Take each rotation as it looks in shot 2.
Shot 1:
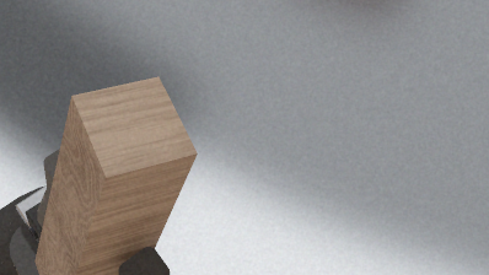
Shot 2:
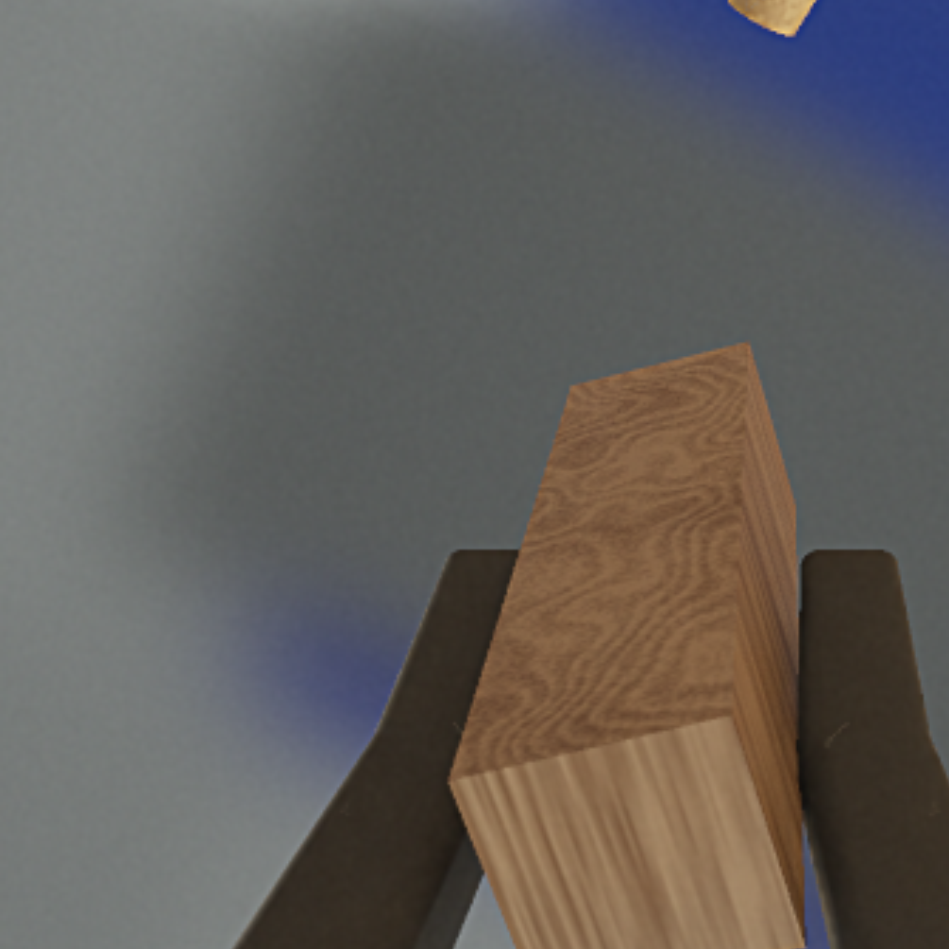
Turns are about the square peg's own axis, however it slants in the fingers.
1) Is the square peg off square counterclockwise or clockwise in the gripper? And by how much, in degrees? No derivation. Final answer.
14° counterclockwise
